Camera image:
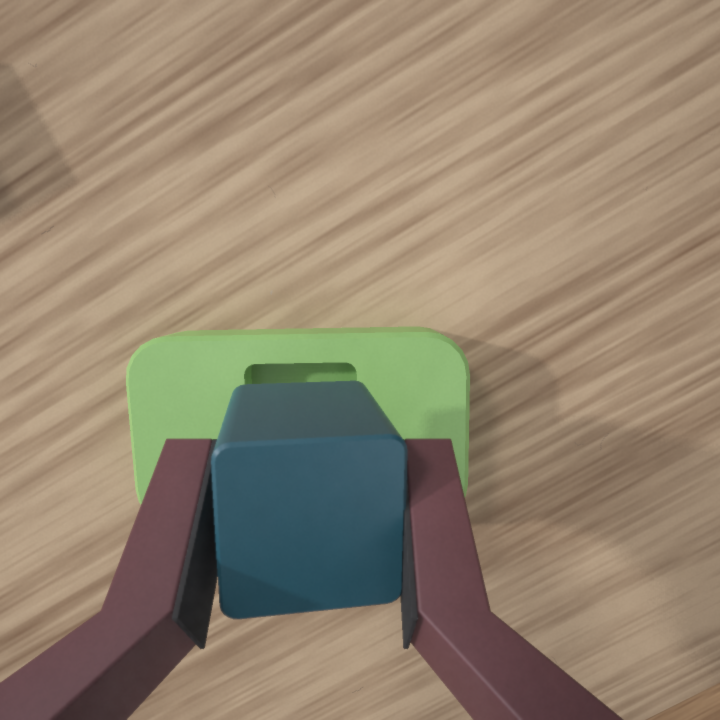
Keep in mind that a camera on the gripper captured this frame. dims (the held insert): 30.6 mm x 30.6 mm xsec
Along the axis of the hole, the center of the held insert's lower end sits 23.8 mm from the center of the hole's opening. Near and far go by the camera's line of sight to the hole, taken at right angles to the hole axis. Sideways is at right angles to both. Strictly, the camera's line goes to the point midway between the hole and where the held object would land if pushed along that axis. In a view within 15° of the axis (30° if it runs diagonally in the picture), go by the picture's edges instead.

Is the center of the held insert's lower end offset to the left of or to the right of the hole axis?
Right
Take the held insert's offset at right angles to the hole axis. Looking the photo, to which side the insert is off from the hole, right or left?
Right
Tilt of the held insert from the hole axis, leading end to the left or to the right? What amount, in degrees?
Left, 9°
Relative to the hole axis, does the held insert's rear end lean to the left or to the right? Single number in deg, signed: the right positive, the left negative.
9
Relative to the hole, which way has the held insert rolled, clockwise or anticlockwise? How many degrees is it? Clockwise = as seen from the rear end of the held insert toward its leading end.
Clockwise, 1°
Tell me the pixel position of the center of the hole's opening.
[301, 418]
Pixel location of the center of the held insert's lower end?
[301, 445]
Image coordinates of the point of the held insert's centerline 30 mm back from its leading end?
[310, 507]
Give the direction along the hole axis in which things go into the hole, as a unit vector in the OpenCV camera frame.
[0.00, -0.15, 0.99]
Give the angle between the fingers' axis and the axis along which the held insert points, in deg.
37°
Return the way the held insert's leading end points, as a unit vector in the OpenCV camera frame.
[-0.16, -0.20, 0.97]
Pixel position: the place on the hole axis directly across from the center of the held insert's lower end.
[290, 445]
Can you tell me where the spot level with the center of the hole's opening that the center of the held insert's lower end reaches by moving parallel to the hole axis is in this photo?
[310, 418]
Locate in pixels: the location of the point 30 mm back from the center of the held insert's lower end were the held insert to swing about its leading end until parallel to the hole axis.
[283, 501]
